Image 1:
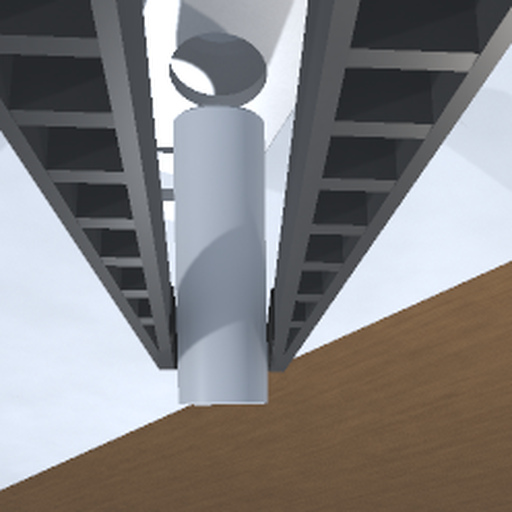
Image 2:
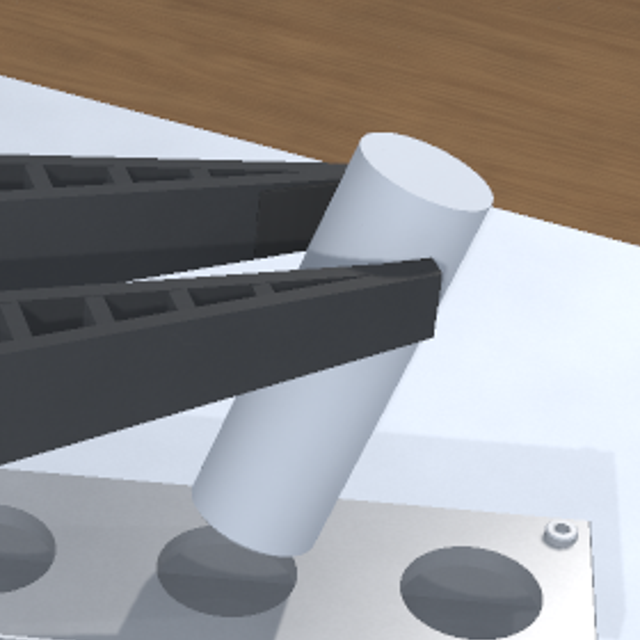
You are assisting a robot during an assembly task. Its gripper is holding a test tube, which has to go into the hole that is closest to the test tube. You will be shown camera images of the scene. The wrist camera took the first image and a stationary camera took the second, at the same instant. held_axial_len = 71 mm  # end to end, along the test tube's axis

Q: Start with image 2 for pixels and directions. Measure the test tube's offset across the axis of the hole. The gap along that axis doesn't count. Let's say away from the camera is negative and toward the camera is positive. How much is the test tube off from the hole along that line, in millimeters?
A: -1.5 mm

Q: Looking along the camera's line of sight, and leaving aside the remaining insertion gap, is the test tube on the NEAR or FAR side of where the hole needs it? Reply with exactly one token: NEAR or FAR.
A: FAR

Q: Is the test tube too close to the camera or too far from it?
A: Too far

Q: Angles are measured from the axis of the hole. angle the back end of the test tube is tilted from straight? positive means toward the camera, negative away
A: -9°

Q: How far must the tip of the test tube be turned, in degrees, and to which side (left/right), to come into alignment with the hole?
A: 19 degrees, right

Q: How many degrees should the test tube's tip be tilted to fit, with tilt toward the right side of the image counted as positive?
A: 19°

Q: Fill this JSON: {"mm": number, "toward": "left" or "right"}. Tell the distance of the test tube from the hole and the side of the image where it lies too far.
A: {"mm": 3.5, "toward": "right"}

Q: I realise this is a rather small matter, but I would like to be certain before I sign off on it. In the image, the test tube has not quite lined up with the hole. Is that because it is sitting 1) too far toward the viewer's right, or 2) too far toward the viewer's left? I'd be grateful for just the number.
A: 1
